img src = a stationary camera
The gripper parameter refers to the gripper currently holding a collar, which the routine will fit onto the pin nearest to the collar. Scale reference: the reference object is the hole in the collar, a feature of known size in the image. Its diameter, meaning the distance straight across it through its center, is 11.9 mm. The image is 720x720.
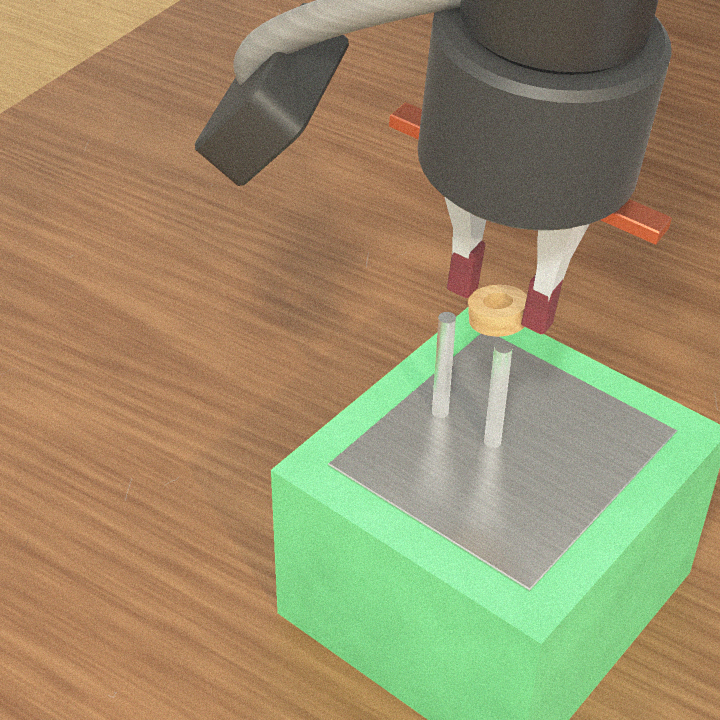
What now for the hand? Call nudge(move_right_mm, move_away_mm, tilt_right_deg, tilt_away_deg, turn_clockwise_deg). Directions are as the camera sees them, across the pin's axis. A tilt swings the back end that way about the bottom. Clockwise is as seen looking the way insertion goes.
nudge(3.1, 6.2, 7, -6, 0)
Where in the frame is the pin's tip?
[503, 347]
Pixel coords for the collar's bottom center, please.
[498, 319]
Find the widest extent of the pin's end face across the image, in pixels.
18
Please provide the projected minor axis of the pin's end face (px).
12
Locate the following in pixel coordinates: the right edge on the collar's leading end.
[528, 320]
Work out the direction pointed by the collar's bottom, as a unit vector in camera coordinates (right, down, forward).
[0.09, 0.81, 0.58]
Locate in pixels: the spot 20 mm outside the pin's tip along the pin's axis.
[507, 310]
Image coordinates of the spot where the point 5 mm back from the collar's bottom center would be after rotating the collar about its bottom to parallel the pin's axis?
[499, 310]
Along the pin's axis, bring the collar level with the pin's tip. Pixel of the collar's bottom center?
[494, 356]
